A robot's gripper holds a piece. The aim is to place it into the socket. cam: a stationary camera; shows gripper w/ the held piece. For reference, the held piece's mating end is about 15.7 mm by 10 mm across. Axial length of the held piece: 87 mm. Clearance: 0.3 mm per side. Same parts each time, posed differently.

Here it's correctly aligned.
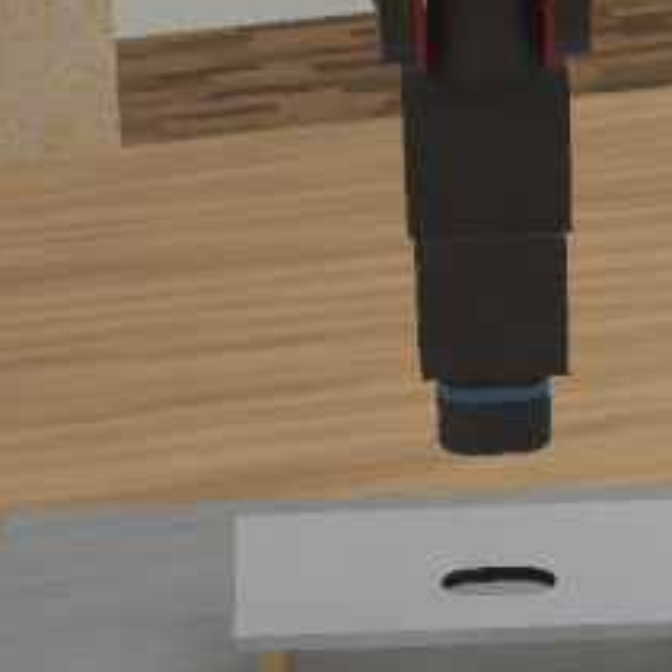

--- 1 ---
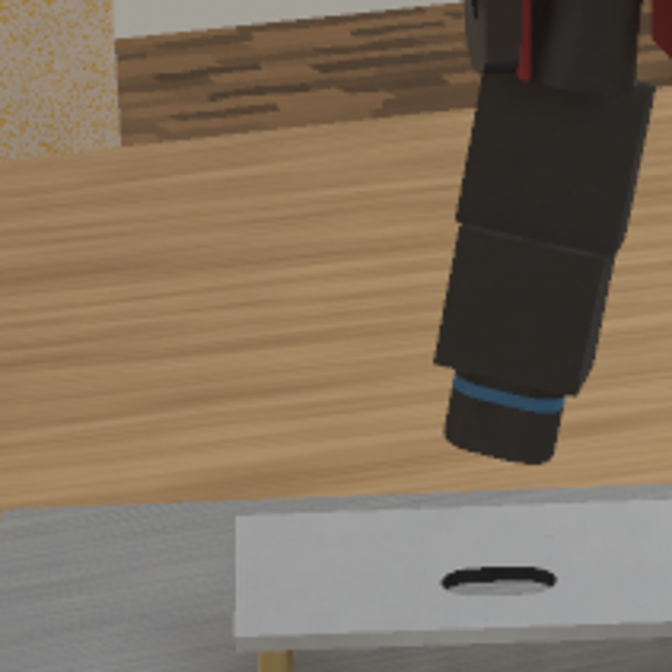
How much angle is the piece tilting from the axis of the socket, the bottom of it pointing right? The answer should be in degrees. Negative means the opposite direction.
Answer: -12
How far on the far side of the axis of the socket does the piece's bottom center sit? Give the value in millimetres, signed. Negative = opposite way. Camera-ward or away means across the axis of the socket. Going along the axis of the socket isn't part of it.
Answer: -3.0
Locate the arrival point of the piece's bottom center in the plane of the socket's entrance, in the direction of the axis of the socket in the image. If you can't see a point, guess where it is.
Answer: (501, 589)
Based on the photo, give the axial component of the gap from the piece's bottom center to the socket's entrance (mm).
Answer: 21.4 mm

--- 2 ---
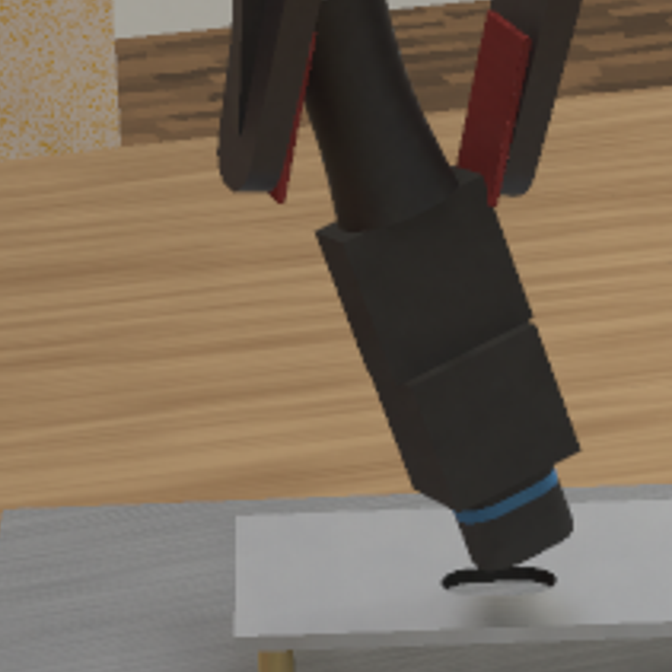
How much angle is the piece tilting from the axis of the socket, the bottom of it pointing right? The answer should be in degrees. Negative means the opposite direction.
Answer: +17
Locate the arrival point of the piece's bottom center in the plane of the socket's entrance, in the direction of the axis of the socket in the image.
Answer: (525, 580)
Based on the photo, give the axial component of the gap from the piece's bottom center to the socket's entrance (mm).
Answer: 5.2 mm

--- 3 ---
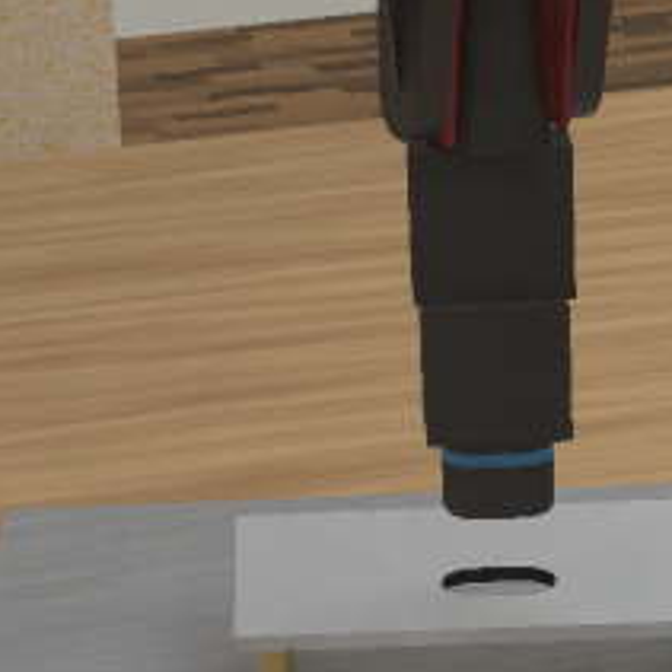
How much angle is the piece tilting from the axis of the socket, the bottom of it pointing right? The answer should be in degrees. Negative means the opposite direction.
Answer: 0
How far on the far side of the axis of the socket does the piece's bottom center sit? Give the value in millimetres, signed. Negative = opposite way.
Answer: +2.7
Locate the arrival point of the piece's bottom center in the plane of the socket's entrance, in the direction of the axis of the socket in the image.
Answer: (500, 573)
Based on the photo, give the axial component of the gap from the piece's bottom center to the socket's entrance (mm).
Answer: 10.3 mm

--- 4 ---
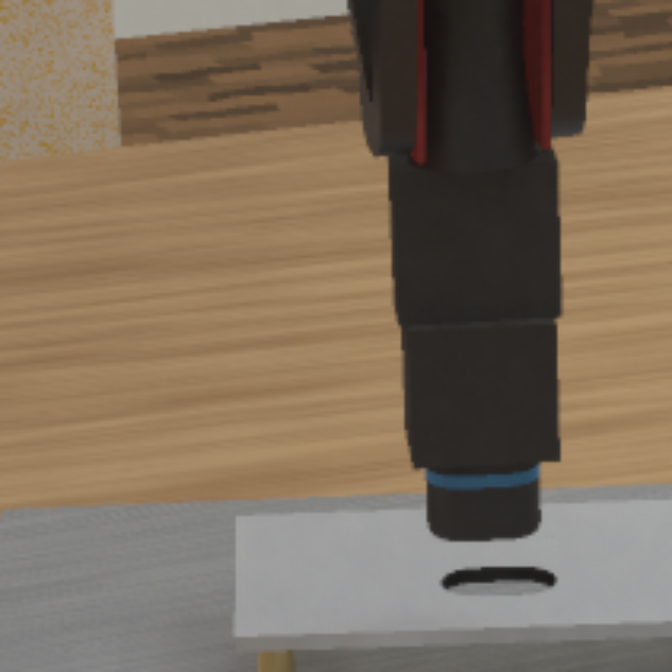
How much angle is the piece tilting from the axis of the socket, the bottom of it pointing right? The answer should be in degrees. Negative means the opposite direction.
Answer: 0
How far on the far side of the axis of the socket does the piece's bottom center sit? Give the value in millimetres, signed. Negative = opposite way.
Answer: -5.9
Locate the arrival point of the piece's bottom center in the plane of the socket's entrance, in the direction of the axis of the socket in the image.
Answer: (486, 597)
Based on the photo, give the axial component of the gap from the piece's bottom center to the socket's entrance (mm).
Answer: 10.4 mm

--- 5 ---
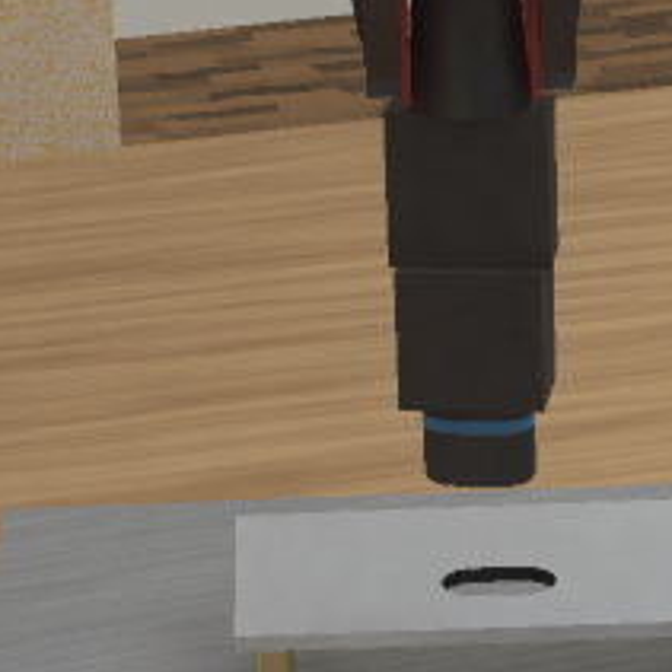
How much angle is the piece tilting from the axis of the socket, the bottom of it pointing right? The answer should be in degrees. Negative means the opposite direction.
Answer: 0
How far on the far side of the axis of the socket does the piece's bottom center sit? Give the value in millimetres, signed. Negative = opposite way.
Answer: -0.3
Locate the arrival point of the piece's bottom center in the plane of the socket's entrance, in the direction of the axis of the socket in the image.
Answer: (483, 582)
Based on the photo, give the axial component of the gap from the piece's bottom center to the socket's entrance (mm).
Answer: 16.2 mm

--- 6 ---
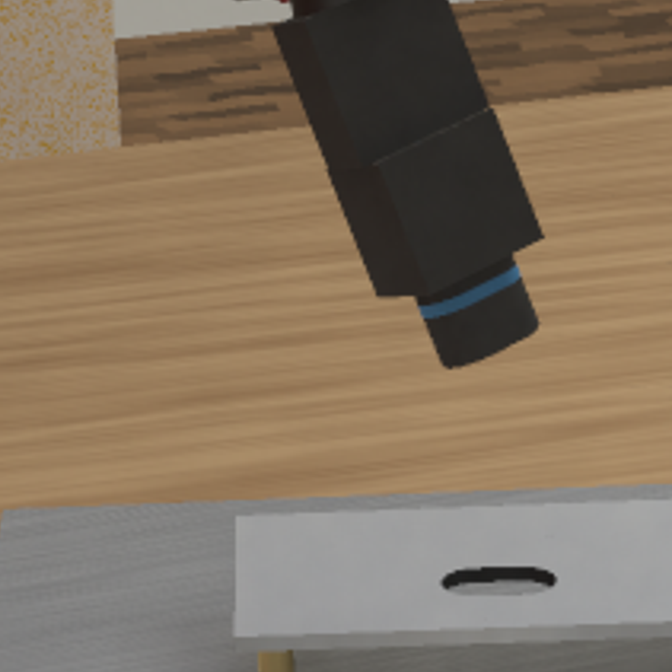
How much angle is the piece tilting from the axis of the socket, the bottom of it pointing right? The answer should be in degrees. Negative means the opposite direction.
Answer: +19
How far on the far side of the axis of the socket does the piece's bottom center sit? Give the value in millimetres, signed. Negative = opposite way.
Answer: +8.7
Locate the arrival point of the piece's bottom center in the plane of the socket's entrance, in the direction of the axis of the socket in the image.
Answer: (497, 558)
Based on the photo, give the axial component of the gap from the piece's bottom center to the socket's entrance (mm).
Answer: 32.2 mm

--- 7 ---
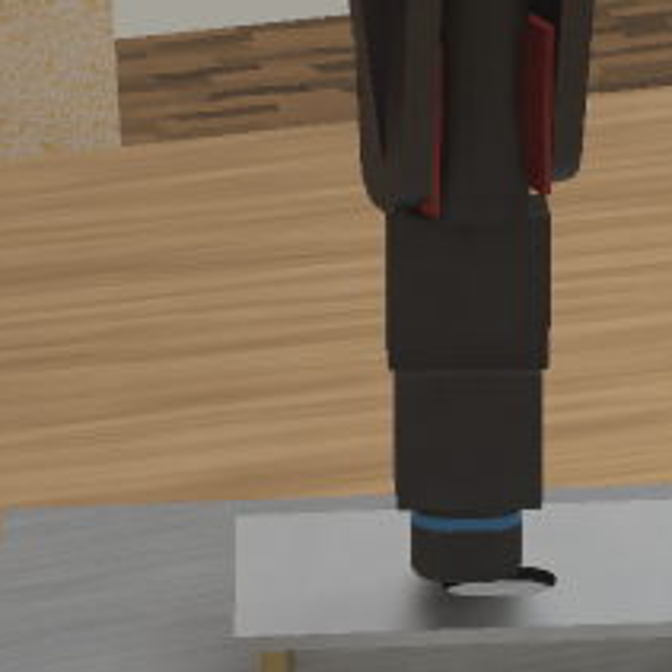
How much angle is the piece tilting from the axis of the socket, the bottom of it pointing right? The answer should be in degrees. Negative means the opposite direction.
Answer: -2
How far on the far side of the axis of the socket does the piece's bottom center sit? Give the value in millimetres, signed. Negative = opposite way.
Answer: +1.6
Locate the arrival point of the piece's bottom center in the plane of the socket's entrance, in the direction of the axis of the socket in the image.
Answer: (466, 577)
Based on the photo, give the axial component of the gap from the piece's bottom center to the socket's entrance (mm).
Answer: 1.3 mm
